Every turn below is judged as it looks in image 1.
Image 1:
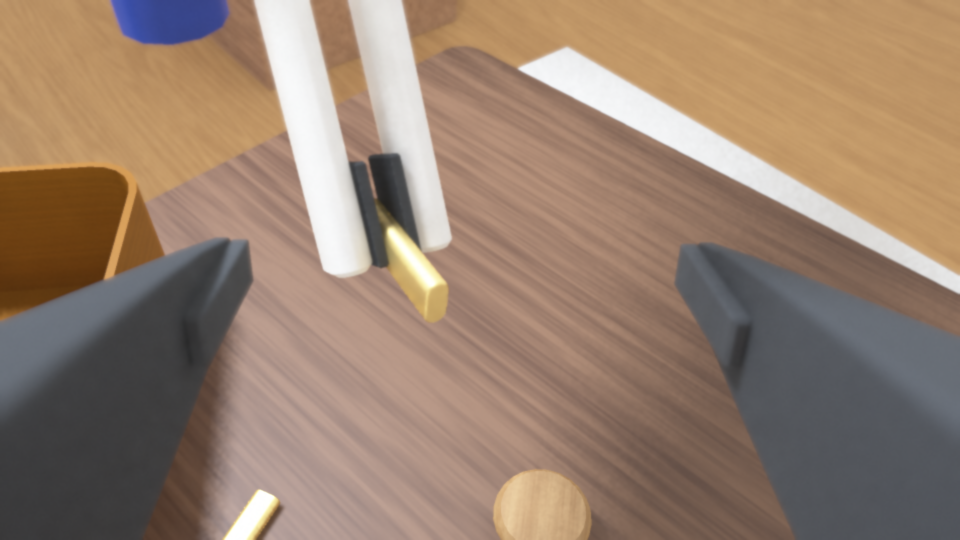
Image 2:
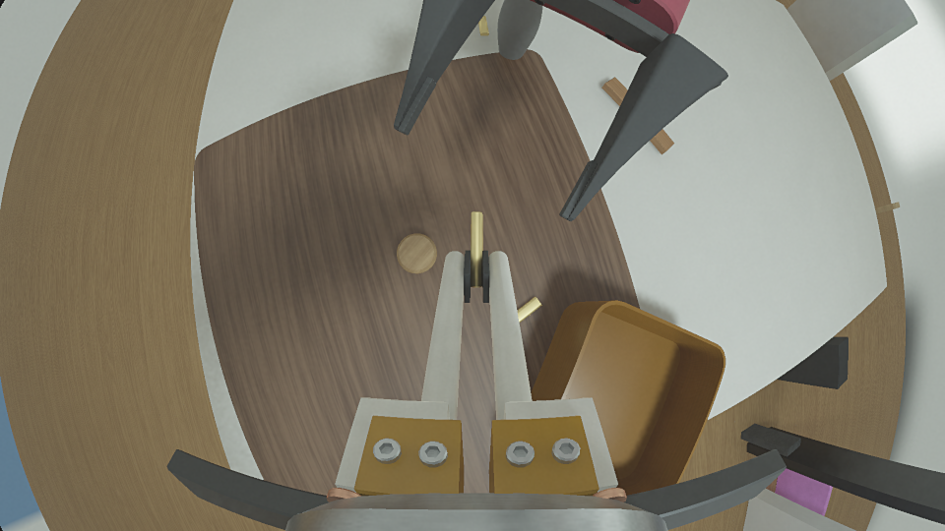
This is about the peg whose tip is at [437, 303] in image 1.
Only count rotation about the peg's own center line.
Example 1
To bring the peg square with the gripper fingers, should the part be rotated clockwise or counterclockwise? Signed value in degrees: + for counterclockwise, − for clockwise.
4
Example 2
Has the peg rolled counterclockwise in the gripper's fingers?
No
